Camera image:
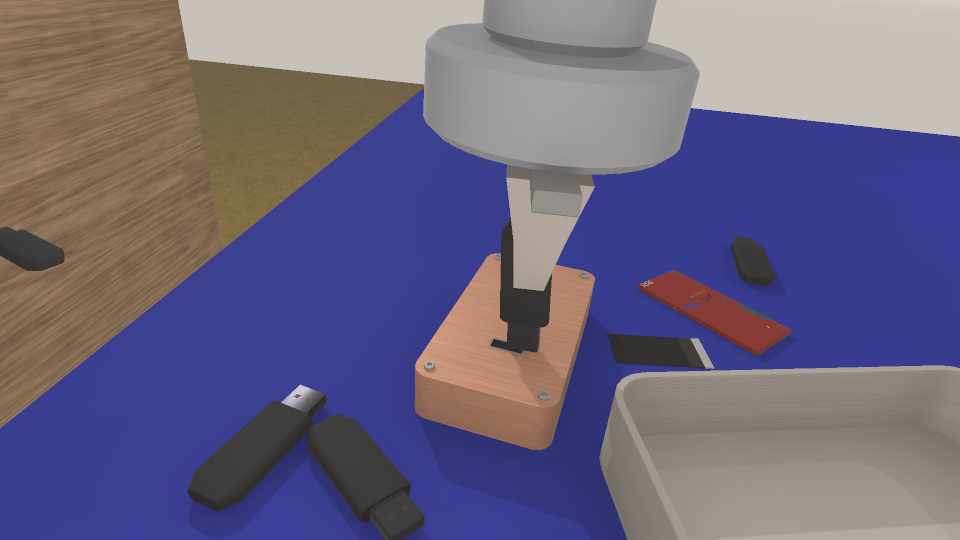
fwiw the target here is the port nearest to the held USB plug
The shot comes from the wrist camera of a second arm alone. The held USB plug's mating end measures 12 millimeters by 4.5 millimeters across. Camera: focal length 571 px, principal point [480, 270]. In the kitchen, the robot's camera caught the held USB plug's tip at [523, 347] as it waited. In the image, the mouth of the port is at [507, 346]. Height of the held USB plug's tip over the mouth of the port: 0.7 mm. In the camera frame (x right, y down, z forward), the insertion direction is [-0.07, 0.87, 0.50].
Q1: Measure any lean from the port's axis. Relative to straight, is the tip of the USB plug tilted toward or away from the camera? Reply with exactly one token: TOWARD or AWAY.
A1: TOWARD

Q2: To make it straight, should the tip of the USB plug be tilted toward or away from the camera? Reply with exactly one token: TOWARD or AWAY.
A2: AWAY

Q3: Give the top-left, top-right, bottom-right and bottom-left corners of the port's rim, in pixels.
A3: [493, 338], [524, 346], [521, 353], [490, 346]

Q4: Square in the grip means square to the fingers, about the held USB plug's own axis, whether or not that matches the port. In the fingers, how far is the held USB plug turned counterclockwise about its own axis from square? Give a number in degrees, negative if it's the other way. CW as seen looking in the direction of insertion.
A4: -14

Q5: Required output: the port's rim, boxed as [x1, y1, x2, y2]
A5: [490, 338, 524, 353]

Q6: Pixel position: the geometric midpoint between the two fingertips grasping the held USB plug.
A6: [527, 274]

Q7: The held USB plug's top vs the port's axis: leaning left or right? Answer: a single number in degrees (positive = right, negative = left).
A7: -4

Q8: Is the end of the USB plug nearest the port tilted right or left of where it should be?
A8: right

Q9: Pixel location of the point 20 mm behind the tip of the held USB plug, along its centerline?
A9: [525, 301]

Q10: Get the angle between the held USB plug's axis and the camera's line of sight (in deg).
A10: 57°

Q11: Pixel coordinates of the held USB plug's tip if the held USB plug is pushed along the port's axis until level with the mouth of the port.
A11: [522, 348]
